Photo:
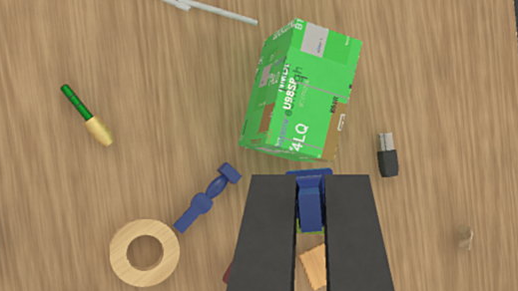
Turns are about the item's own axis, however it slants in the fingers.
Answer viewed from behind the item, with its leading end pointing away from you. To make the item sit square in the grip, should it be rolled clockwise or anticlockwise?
Clockwise

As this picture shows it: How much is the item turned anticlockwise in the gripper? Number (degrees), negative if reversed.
4
